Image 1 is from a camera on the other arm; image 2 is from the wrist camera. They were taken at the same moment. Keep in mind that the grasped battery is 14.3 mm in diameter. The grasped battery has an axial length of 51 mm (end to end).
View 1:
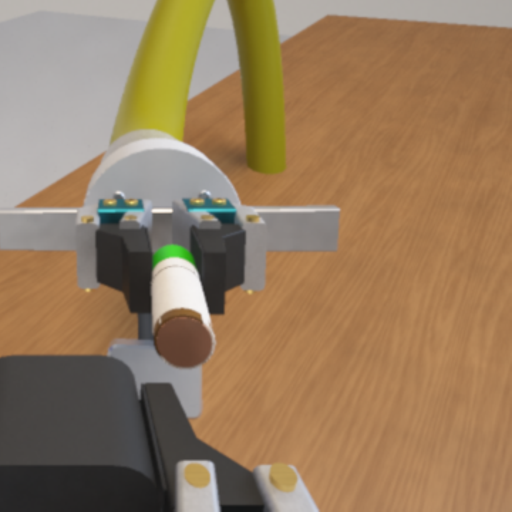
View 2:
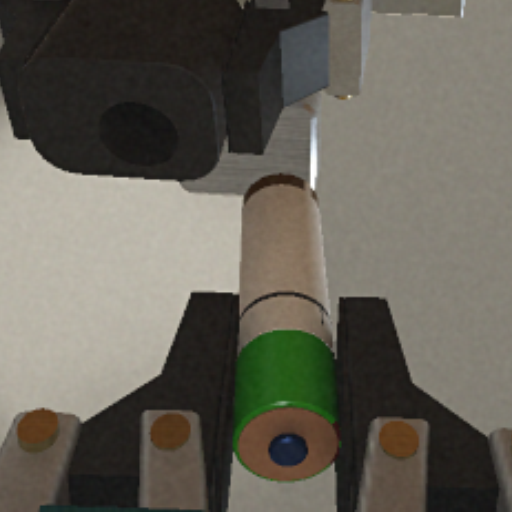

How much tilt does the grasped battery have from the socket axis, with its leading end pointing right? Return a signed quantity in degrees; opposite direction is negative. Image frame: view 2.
-6
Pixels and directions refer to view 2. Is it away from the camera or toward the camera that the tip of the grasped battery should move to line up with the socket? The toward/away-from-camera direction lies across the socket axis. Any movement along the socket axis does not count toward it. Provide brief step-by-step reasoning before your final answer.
Leading end at (280, 204), socket at (138, 134)
Gap along the axis ≈ 2.7 mm
Pushed straight in, it lands at (282, 193)
Its miss has a component of 14.8 px away from the camera
Scale that way ≈ 3.87 px/mm
Offset = 14.8 / 3.87 = 3.8 mm
So: toward
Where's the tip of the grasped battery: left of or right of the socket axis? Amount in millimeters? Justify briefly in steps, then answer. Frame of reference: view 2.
Leading end at (280, 204), socket at (138, 134)
Gap along the axis ≈ 2.7 mm
Pushed straight in, it lands at (282, 193)
Its miss has a component of 155.2 px right
Scale that way ≈ 5.3 px/mm
Offset = 155.2 / 5.3 = 29.3 mm
So: right, 29.3 mm
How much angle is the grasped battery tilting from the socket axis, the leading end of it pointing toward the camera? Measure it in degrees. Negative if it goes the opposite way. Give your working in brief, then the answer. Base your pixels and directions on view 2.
Leading end at (280, 204)
50 mm back along its center line: (288, 445)
If it were straight, that would be at (227, 481)
The difference has a component of 42.1 px toward the camera
At about 4.28 px/mm, that's 42.1 / 4.28 = 9.8 mm
Its tail end leans asin(9.8 / 50) = 11° that way, so its leading end points away from the camera
So: -11
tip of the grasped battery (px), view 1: (184, 342)
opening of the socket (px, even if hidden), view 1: (70, 392)
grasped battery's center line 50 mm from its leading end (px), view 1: (172, 265)
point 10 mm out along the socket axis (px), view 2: (121, 172)
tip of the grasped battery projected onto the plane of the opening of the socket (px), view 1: (186, 350)
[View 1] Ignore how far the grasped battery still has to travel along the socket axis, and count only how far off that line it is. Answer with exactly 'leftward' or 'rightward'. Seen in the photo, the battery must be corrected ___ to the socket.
leftward
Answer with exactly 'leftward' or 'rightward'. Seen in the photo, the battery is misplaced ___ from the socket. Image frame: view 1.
rightward
